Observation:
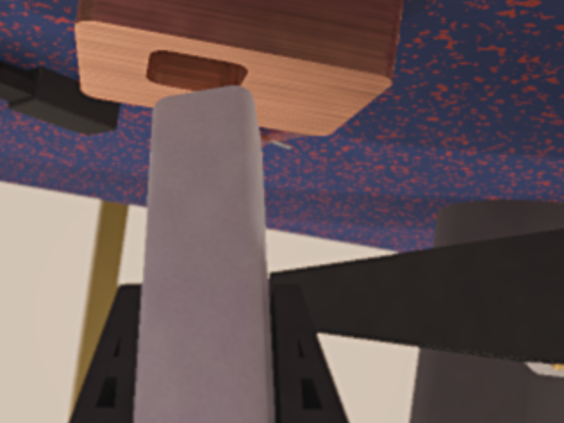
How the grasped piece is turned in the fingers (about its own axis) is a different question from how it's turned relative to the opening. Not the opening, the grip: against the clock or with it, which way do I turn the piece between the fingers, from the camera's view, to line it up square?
with
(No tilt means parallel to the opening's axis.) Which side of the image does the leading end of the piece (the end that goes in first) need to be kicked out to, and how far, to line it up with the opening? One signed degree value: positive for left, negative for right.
-5°
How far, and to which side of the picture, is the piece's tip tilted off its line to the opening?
5° to the left
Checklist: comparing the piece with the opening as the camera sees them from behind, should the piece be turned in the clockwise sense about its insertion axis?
Yes
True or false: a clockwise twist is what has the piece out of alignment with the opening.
False
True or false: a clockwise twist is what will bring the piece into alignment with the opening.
True
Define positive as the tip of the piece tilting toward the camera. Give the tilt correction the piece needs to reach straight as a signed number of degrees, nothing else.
30
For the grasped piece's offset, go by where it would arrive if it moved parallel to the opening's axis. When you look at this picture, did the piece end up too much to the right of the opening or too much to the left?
right
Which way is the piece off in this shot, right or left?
It's off to the right.
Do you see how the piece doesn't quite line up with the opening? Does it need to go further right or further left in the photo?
It needs to go further left.
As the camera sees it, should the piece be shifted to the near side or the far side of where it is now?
the far side
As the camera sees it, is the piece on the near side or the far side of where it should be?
the near side
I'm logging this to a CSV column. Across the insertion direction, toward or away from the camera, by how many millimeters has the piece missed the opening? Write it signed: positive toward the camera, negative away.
5.8
